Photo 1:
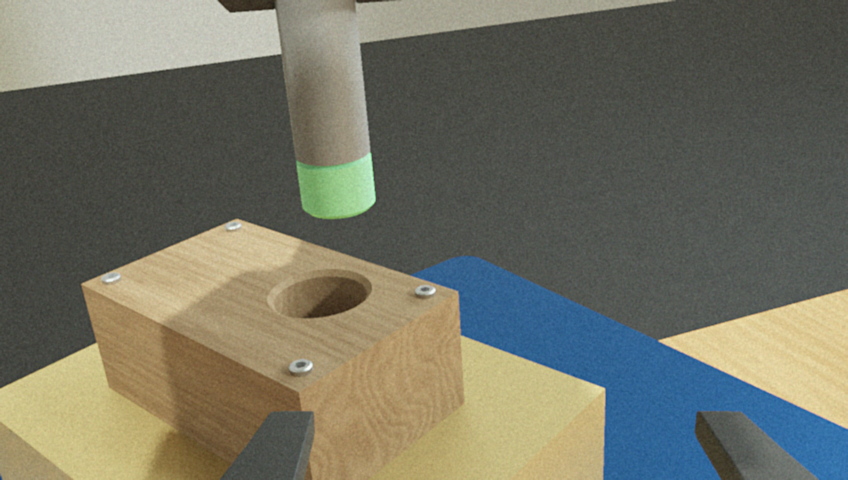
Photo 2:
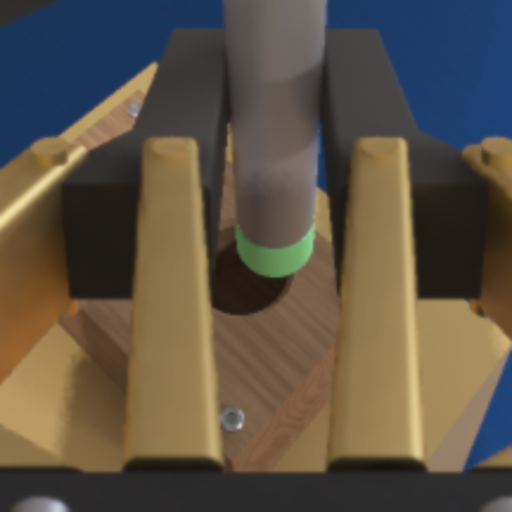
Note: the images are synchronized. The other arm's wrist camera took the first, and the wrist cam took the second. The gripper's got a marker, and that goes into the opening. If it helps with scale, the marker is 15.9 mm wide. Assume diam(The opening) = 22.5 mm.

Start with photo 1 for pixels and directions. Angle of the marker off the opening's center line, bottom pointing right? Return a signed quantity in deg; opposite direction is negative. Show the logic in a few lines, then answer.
Bottom at (339, 206)
30 mm back along its center line: (323, 70)
If it were straight, that would be at (323, 70)
The difference has a component of 0.0 px right
At about 4.9 px/mm, that's 0.0 / 4.9 = 0.0 mm
Its top leans asin(0.0 / 30) = 0° that way
Answer: 0
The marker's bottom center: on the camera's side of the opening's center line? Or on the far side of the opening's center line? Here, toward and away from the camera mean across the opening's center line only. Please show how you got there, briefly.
Photo 1: bottom at (339, 206), opening at (319, 292)
Photo 2: bottom at (274, 243), opening at (240, 265)
Let g be the gap along the axis, d the offset away from photo 1's camera, and s the offset to the right in photo 1
s ≈ 6.9 mm
In photo 1 it looks 18.1 mm out along the axis: 0.89 g + 0.45 d - 0.01 s = 18.1
In photo 2 it looks 3.9 mm out along the axis: 0.47 g + 0.88 d + 0.05 s = 3.9
Solving: g = 25.2 mm, d = -9.4 mm
Answer: Camera's side
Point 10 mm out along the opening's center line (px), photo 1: (314, 254)
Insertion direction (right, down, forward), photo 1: [0.07, 0.91, 0.41]
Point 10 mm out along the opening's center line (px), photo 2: (239, 243)
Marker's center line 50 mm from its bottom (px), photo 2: (274, 94)
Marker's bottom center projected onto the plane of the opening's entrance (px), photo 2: (274, 299)
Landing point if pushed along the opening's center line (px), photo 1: (351, 306)
